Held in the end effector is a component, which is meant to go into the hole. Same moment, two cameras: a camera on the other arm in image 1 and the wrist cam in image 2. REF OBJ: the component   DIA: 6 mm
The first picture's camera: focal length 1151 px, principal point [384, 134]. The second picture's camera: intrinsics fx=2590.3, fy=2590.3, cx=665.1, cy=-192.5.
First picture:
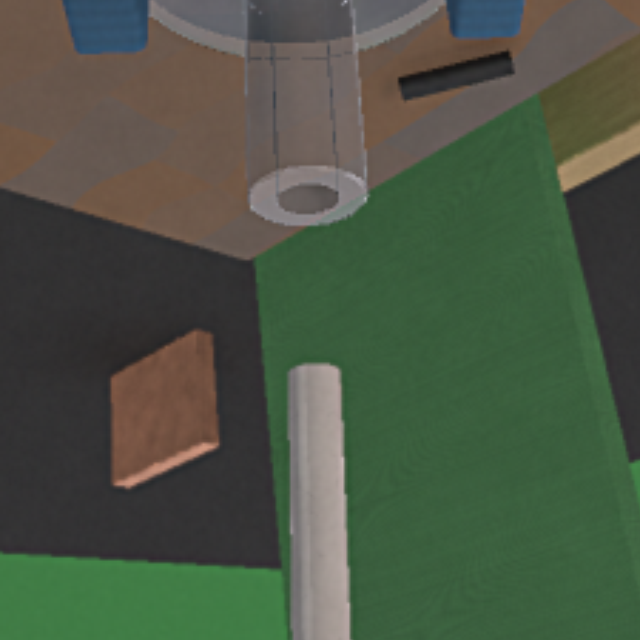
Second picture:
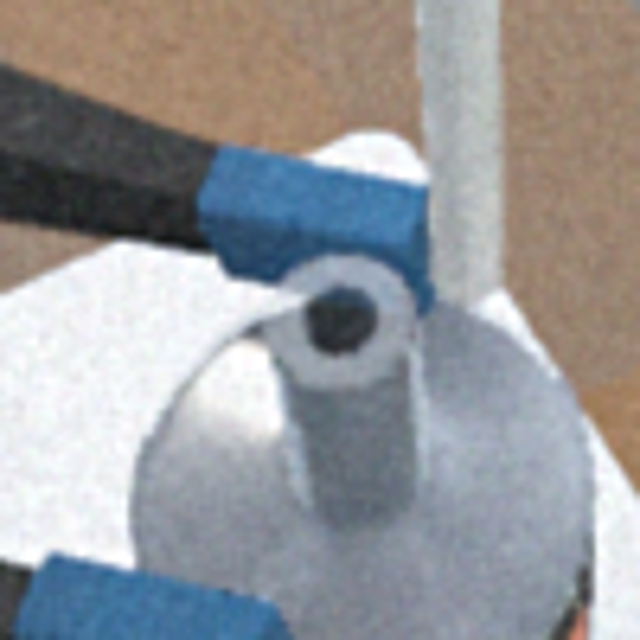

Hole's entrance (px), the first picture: [308, 199]
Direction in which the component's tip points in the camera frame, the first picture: [-0.06, -0.86, 0.52]
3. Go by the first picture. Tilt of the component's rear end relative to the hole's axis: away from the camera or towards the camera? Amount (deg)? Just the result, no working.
Away, 0.9°
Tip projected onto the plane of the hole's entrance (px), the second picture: [472, 358]
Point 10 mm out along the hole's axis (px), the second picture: [333, 268]
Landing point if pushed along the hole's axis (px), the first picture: [308, 249]
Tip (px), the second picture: [468, 273]
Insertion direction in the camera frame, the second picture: [-0.03, 0.62, 0.79]
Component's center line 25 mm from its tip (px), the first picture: [320, 602]
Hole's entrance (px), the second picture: [340, 321]
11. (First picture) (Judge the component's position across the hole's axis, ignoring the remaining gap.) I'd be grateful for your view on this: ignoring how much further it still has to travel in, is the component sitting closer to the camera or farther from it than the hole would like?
farther
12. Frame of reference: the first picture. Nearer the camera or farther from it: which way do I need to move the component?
Nearer the camera.
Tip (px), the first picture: [314, 372]
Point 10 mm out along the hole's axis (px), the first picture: [312, 279]
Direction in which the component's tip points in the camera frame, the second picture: [-0.04, 0.60, 0.80]
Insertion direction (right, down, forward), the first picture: [-0.08, -0.85, 0.53]
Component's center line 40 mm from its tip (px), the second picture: [459, 23]
